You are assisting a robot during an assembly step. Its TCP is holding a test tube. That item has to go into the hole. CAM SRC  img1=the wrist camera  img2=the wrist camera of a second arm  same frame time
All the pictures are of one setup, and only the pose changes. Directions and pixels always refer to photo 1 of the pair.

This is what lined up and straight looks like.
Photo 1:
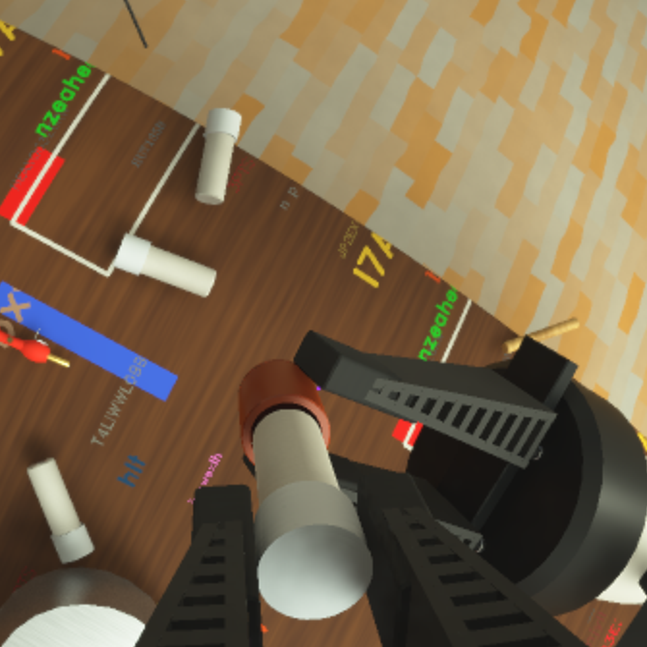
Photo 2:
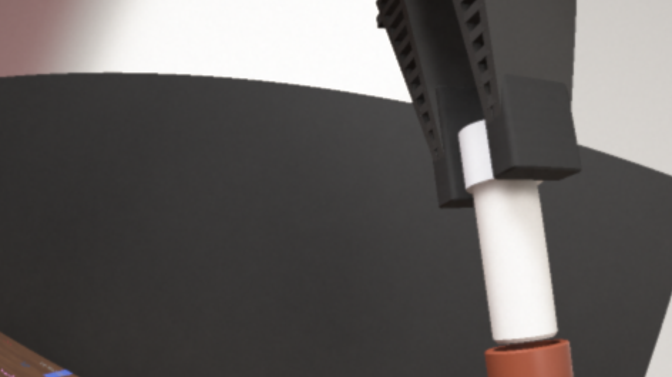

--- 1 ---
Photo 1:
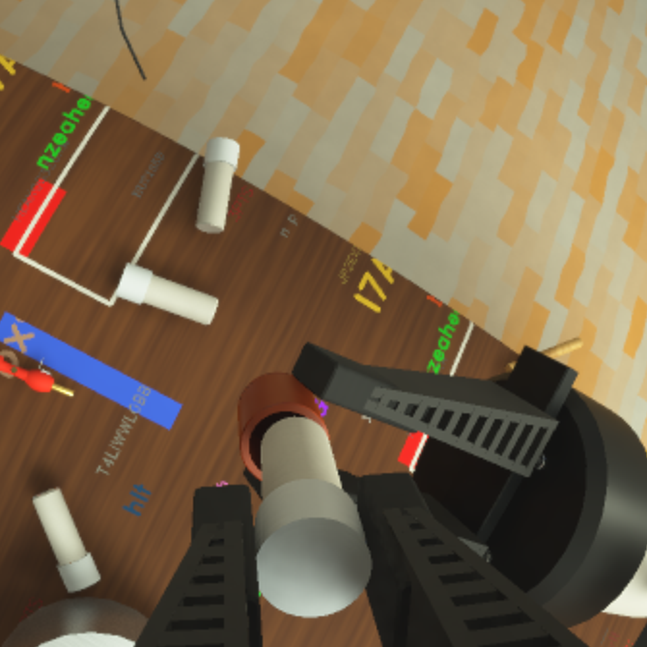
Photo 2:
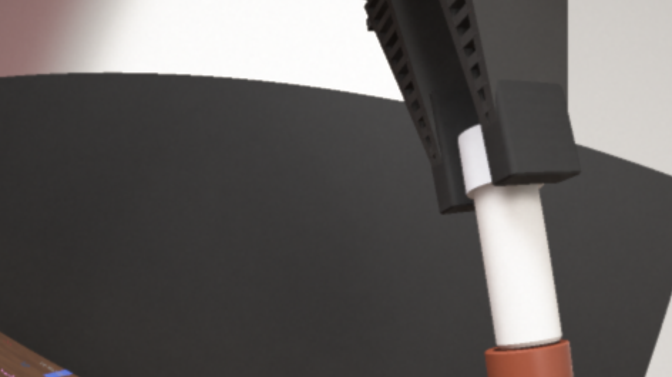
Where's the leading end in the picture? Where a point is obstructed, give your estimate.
(295, 447)

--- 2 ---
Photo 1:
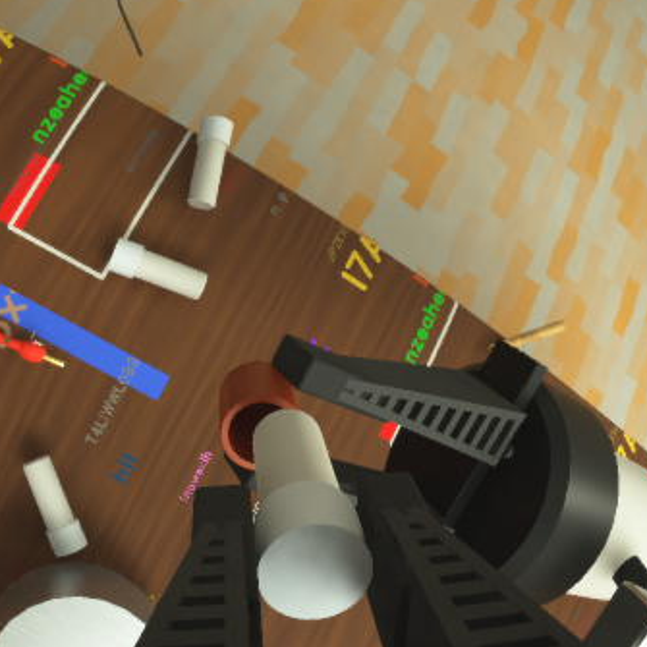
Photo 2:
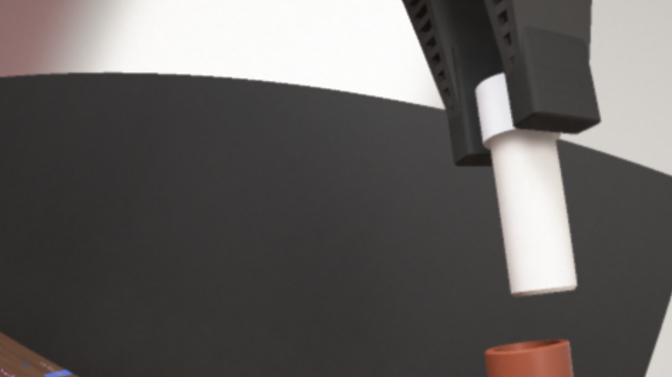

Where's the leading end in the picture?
(286, 439)
